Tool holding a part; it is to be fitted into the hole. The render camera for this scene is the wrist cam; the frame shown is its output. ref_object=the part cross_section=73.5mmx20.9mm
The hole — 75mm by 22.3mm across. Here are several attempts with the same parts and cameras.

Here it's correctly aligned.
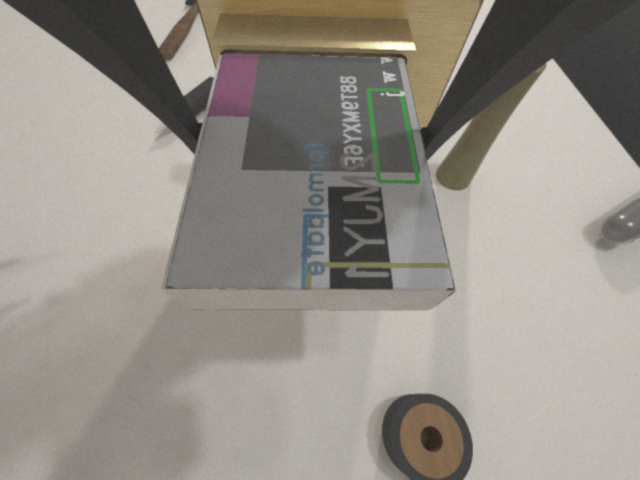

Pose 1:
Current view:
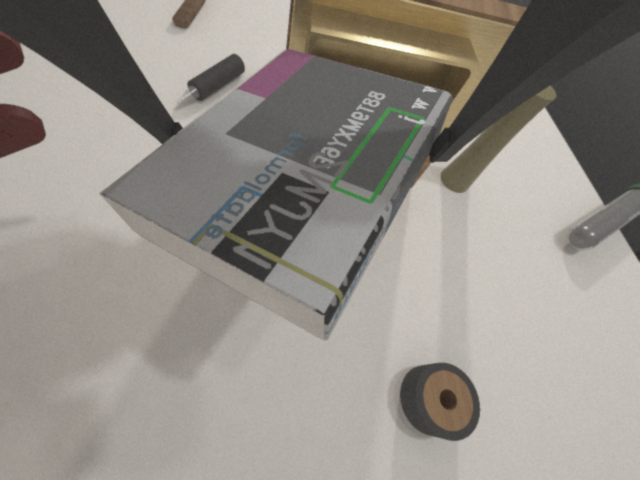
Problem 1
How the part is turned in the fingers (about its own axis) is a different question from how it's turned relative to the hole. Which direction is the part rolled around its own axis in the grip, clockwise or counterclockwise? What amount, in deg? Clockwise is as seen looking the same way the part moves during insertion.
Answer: Counterclockwise, 2.5 deg
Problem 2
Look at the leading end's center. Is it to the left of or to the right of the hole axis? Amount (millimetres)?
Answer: Left, 13.2 mm
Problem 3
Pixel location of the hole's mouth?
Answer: [388, 77]
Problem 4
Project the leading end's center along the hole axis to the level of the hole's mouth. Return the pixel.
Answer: [357, 63]

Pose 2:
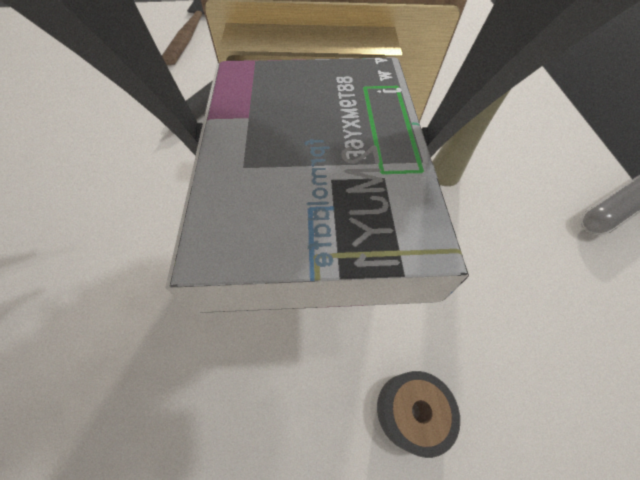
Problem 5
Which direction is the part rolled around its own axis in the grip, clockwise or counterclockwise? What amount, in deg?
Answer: Counterclockwise, 1.3 deg
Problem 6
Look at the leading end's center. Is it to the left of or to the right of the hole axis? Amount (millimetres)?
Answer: Left, 0.4 mm
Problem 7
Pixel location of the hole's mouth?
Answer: [311, 80]
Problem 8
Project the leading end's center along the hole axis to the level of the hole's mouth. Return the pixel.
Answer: [310, 66]

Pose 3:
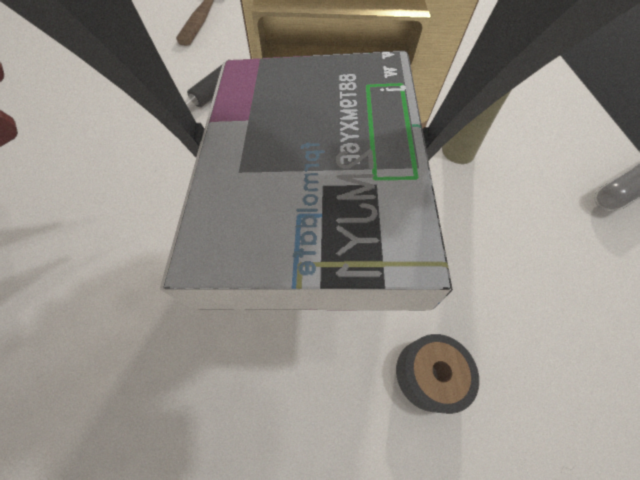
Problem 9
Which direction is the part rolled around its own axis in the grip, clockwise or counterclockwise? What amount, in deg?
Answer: Counterclockwise, 5.2 deg
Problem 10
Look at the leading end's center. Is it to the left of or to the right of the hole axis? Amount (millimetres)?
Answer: Left, 10.5 mm
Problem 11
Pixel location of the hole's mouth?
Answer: [339, 44]
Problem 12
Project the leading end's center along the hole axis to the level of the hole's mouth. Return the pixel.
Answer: [316, 38]

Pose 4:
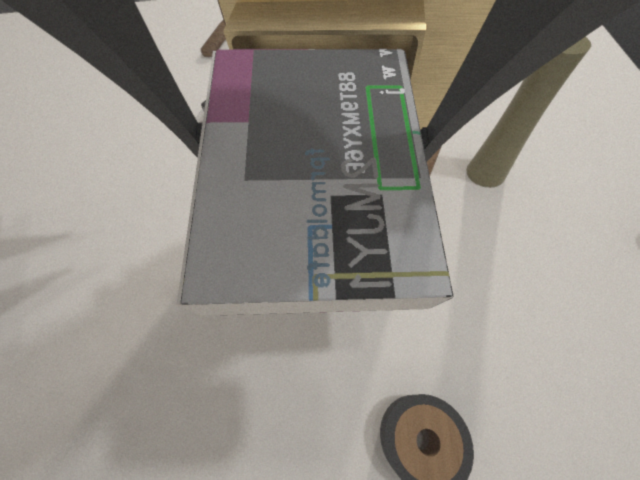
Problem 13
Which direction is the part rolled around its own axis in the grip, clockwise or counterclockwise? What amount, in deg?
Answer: Counterclockwise, 0.2 deg
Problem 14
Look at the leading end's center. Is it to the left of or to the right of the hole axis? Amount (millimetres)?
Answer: Left, 4.1 mm
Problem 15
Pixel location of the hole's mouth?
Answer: [322, 63]
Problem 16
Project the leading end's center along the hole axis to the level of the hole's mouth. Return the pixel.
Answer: [313, 61]

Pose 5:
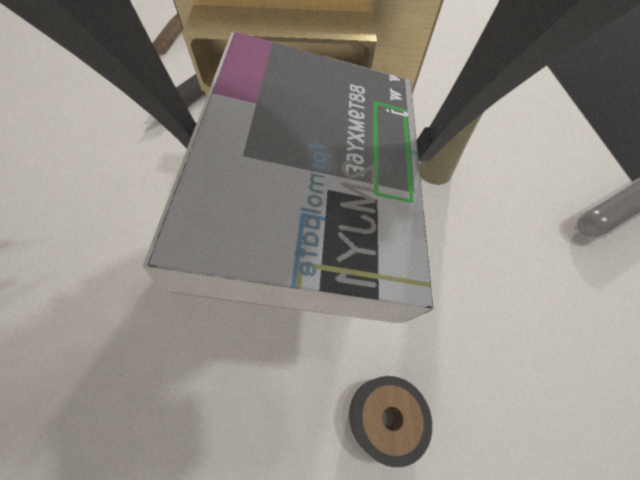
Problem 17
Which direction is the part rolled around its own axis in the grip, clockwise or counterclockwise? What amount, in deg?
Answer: Clockwise, 11.3 deg
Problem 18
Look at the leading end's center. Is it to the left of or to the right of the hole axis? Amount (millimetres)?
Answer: Right, 17.1 mm
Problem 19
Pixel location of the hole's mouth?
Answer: [282, 68]
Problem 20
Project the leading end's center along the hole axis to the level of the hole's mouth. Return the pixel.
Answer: [321, 65]
